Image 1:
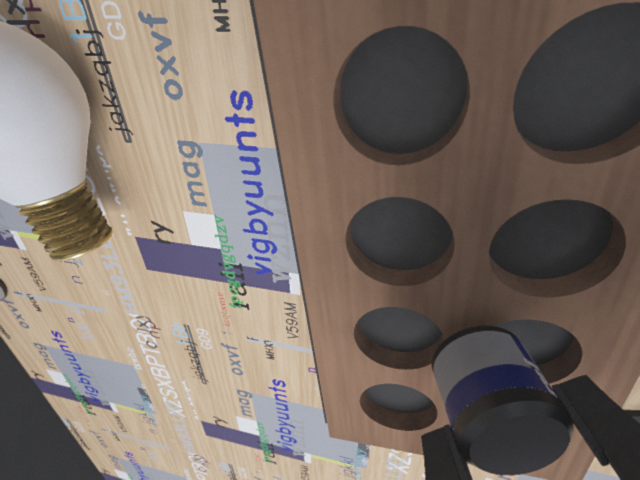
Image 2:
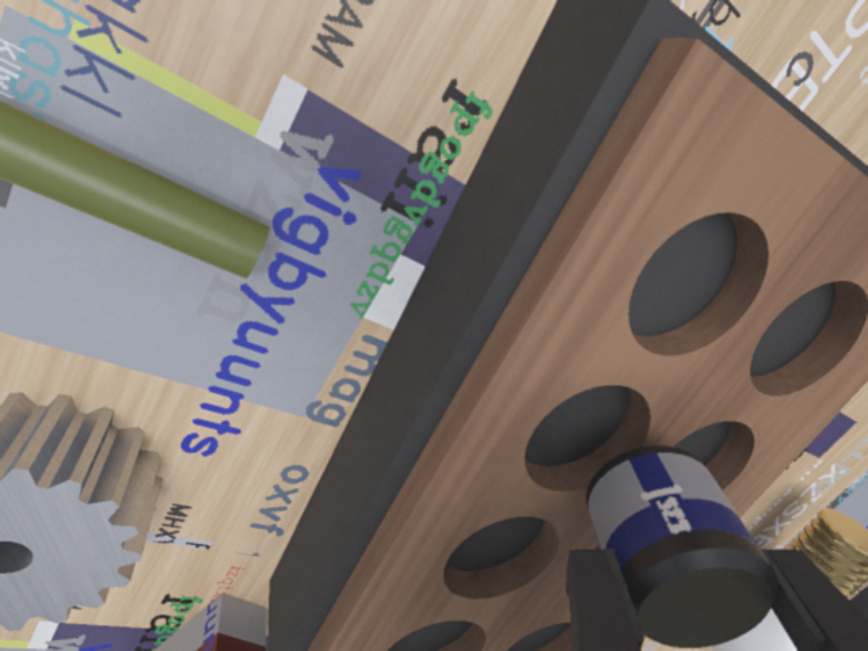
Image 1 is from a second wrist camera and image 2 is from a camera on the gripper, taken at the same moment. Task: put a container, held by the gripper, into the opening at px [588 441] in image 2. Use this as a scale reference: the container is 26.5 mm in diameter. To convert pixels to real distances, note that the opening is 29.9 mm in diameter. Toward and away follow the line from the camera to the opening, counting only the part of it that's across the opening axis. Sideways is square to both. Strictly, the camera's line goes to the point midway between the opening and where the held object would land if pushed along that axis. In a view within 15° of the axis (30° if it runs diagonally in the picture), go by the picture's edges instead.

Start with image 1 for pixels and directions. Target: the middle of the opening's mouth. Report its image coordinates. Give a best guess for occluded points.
(525, 354)
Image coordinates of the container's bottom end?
(474, 355)
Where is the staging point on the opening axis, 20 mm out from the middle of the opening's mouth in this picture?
(540, 415)
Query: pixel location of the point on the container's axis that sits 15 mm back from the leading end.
(495, 398)
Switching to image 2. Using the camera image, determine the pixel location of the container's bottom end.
(643, 485)
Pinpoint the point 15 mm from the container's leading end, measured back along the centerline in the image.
(672, 543)
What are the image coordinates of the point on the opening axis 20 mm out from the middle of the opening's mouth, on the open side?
(645, 517)
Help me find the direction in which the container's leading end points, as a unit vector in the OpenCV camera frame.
[0.00, -0.46, 0.89]
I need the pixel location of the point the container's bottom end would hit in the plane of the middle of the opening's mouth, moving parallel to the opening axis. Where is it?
(628, 465)
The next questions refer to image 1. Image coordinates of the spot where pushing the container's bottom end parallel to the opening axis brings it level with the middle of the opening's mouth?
(472, 339)
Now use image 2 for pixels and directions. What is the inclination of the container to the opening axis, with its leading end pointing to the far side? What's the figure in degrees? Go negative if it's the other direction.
11.0
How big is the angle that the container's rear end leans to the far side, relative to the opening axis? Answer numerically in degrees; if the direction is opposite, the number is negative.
-11.0
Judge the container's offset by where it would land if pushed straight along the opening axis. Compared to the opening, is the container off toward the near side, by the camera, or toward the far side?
Toward the far side, 15.6 mm.
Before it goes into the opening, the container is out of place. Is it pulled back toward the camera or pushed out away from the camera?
Pushed out
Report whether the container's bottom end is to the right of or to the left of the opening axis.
right
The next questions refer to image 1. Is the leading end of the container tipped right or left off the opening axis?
left
